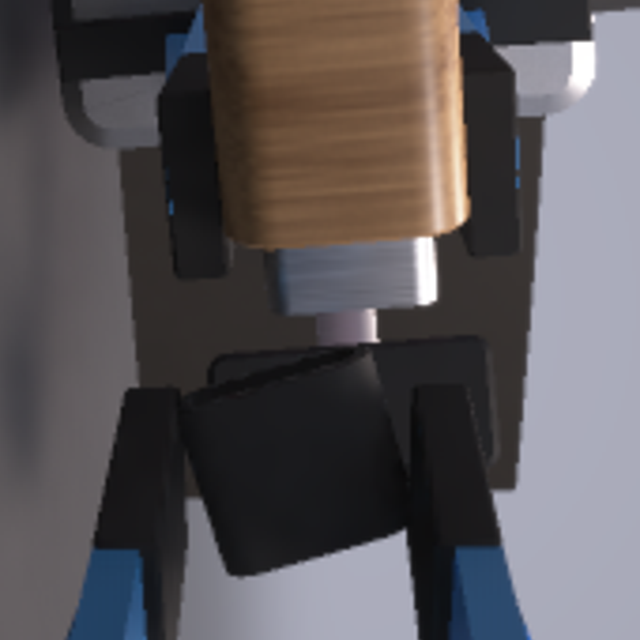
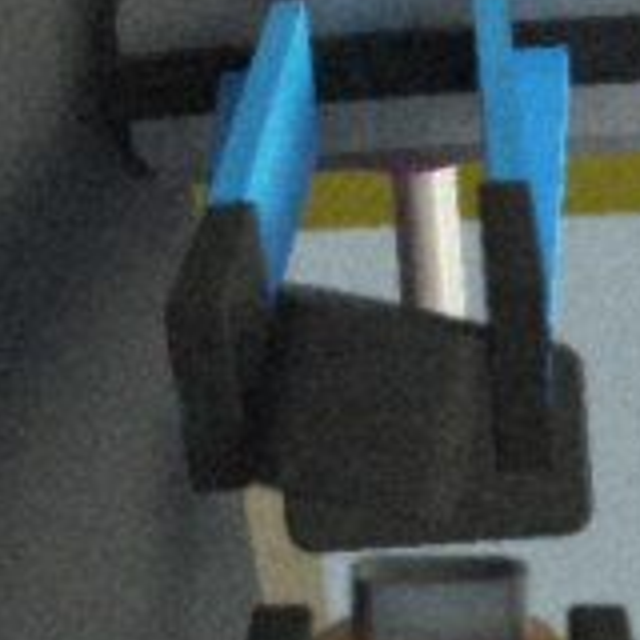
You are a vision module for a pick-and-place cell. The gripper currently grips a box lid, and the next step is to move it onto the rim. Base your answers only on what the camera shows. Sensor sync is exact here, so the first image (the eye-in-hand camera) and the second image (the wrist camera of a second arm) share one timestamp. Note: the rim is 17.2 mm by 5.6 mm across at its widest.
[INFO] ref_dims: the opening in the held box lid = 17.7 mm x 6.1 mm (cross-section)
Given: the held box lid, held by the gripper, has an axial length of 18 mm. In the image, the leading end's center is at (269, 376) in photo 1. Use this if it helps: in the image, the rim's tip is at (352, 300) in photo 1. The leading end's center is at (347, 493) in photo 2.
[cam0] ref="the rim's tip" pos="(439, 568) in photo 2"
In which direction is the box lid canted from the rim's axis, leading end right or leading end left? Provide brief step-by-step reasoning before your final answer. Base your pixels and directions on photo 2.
Leading end at (347, 493)
10 mm back along its center line: (368, 393)
If it were straight, that would be at (344, 397)
The difference has a component of 23.2 px right
At about 10.7 px/mm, that's 23.2 / 10.7 = 2.2 mm
Its tail end leans asin(2.2 / 10) = 13° that way, so its leading end points left
So: Left
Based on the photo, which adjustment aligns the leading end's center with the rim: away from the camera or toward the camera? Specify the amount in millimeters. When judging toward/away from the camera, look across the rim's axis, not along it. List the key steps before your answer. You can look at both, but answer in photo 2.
Leading end at (347, 493), rim at (439, 568)
Gap along the axis ≈ 5.7 mm
Pushed straight on, it lands at (348, 546)
Its miss has a component of 23.7 px away from the camera
Scale that way ≈ 4.99 px/mm
Offset = 23.7 / 4.99 = 4.7 mm
So: 4.7 mm toward
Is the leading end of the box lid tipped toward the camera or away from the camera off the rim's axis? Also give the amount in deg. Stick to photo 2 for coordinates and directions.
10 degrees toward
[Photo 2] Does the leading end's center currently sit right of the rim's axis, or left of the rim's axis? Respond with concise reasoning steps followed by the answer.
Leading end at (347, 493), rim at (439, 568)
Gap along the axis ≈ 5.7 mm
Pushed straight on, it lands at (348, 546)
Its miss has a component of 90.9 px left
Scale that way ≈ 10.43 px/mm
Offset = 90.9 / 10.43 = 8.7 mm
So: Left
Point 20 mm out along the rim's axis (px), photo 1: (364, 475)
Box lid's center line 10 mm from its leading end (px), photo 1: (298, 467)
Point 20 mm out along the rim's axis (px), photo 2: (439, 372)
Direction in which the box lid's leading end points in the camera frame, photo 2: [-0.21, 0.94, 0.28]
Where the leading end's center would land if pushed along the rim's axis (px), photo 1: (264, 323)
